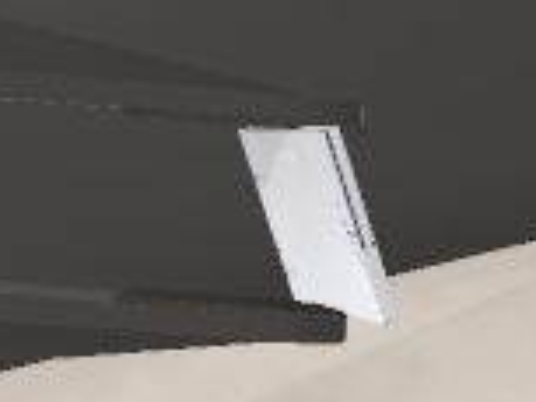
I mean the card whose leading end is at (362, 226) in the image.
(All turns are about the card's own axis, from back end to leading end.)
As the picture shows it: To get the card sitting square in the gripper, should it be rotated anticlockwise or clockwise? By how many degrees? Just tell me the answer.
Clockwise, 23 deg
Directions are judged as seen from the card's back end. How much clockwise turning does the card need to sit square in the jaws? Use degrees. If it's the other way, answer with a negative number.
-23
